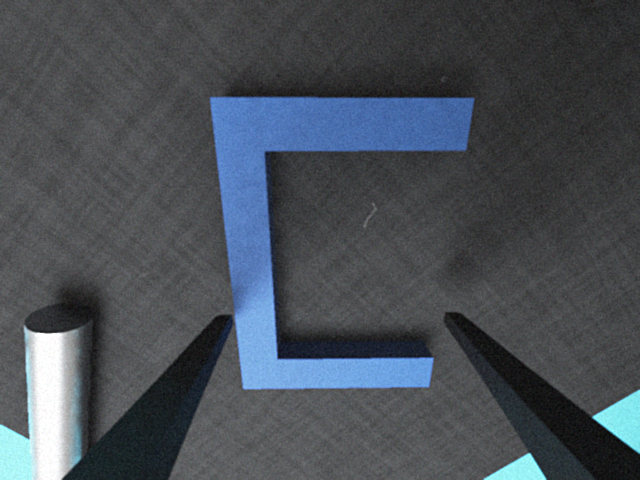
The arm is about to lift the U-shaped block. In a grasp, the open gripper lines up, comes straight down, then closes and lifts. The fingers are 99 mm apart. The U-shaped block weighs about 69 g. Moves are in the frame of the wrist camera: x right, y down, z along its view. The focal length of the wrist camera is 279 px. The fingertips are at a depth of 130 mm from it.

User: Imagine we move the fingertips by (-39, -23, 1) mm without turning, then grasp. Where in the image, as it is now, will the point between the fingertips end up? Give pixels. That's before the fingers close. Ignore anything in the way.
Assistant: (256, 268)

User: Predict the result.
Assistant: It's held firmly, and lifts cleanly.

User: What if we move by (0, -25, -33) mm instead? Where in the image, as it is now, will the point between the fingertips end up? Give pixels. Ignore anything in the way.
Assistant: (345, 272)

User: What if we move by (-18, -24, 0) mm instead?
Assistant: (300, 266)

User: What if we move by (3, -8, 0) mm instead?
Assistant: (345, 300)

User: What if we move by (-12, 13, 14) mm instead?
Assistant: (313, 335)

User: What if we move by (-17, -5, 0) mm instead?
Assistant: (303, 307)
